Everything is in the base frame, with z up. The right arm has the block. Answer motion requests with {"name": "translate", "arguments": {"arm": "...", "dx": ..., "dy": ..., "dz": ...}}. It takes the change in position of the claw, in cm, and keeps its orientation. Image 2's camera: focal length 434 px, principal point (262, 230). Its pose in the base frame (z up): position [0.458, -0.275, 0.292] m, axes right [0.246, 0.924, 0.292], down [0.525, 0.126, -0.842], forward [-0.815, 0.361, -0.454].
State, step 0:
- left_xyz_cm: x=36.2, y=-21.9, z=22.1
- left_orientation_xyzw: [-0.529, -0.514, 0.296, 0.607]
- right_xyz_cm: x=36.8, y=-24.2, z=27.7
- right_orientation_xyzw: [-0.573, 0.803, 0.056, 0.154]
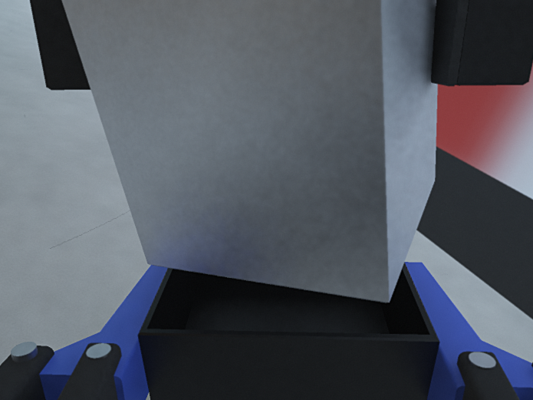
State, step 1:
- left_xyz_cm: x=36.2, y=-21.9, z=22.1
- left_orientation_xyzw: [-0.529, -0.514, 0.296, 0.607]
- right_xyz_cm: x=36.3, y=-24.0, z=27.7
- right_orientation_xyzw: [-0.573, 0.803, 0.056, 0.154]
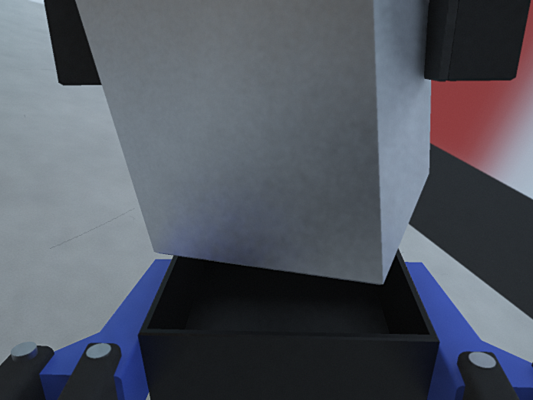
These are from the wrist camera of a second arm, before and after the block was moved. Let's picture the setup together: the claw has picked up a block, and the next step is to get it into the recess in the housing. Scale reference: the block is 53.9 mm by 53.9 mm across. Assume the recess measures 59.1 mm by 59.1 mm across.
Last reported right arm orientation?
[-0.573, 0.803, 0.056, 0.154]
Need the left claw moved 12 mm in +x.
{"name": "translate", "arguments": {"arm": "left", "dx": 1.2, "dy": 0.0, "dz": 0.0}}
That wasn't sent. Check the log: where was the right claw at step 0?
x=36.8, y=-24.2, z=27.7
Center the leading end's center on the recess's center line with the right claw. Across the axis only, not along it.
{"name": "translate", "arguments": {"arm": "right", "dx": 0.0, "dy": -0.4, "dz": -0.1}}
